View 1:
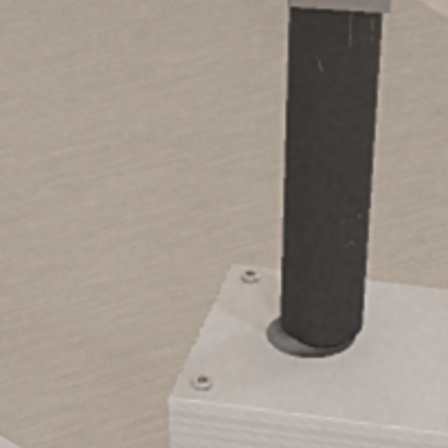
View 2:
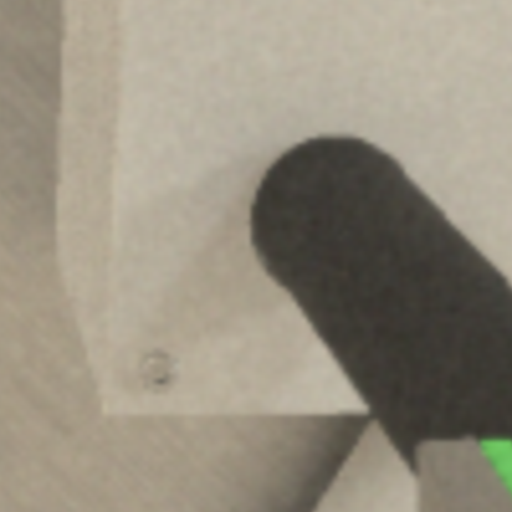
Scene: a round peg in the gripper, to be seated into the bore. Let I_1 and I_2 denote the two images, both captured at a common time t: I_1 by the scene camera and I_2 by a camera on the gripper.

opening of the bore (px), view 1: (311, 333)
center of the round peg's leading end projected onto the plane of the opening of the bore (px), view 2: (324, 204)
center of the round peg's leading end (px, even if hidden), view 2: (325, 205)
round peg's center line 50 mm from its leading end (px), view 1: (331, 112)
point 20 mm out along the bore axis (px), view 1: (312, 249)
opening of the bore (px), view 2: (334, 220)

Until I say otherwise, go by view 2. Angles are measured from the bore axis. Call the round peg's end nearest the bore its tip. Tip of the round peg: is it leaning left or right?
Left.

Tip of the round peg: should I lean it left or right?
Right.
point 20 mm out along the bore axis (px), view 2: (384, 295)

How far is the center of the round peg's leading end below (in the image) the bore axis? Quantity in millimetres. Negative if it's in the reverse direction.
-1.9

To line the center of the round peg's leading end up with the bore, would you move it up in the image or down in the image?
down
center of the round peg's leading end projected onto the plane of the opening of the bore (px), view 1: (321, 331)

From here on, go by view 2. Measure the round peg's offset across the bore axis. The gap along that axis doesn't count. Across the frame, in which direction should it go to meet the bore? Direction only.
right

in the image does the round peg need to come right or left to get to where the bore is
right
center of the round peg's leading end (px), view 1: (321, 329)

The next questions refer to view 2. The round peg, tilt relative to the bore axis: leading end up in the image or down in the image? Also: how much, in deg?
down, 1°
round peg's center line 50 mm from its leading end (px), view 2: (488, 406)
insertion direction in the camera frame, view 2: [-0.07, -0.20, 0.98]
